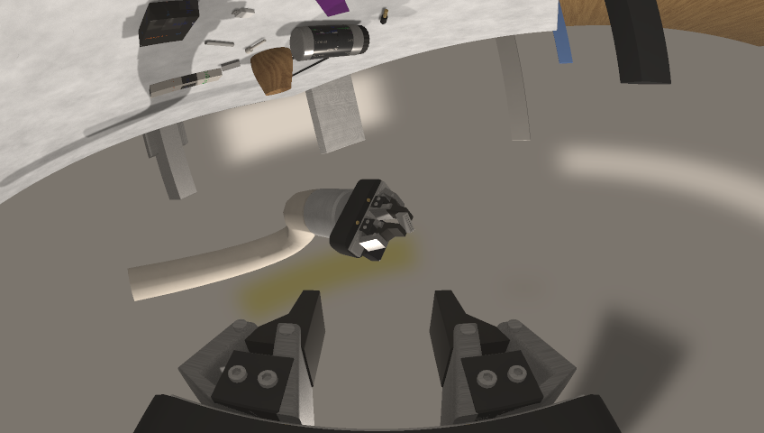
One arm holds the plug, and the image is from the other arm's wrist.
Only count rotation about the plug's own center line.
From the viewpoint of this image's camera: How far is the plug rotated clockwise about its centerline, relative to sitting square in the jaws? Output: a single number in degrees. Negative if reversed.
29

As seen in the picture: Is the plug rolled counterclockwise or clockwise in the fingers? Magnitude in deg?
29° clockwise

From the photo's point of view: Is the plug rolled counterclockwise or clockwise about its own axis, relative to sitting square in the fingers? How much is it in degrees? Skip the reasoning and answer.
29° clockwise
